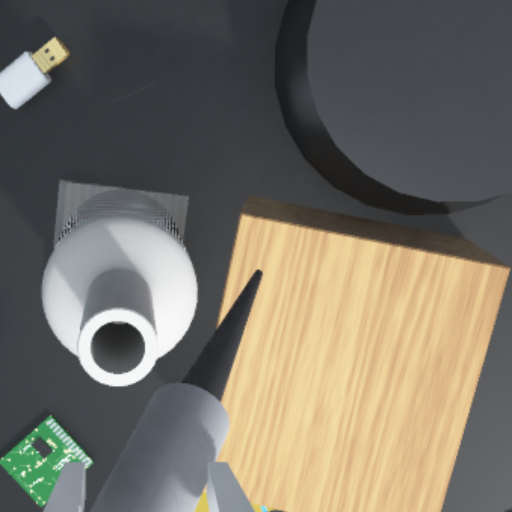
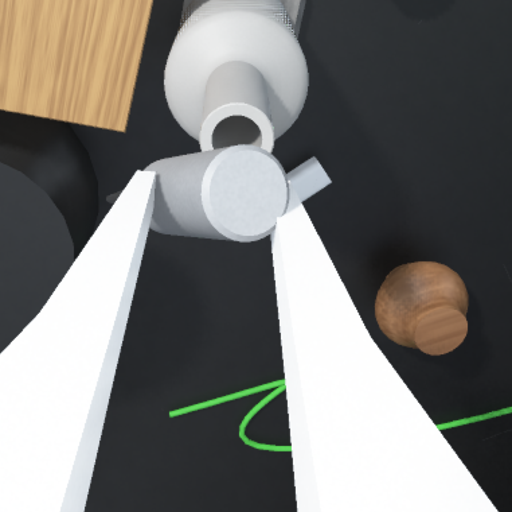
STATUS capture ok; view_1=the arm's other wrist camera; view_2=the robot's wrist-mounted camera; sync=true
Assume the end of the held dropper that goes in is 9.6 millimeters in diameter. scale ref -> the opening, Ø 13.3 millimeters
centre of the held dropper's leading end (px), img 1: [258, 273]
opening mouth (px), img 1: [117, 347]
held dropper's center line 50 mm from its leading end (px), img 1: [190, 414]
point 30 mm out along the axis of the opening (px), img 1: [116, 387]
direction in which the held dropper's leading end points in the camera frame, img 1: [0.38, -0.56, 0.74]
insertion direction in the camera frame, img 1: [0.00, -0.22, 0.98]
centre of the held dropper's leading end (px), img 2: [109, 199]
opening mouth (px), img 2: [236, 139]
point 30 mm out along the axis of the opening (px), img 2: [237, 181]
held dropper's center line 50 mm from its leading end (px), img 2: [170, 196]
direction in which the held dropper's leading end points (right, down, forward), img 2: [-0.35, 0.02, 0.94]
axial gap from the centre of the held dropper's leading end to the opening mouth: 2 mm
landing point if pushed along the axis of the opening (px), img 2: [110, 196]
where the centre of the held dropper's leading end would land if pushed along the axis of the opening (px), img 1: [257, 271]
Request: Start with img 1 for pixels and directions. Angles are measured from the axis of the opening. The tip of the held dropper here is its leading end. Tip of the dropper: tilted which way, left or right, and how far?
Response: 22° to the right
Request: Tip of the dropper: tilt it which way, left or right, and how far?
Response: 22° to the left
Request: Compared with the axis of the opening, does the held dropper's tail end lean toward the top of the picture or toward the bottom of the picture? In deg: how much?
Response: down, 23°
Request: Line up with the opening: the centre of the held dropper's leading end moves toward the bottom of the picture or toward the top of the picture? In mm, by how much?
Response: down, 19 mm
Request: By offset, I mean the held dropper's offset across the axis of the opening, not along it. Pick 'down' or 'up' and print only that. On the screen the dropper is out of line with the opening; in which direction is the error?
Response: up
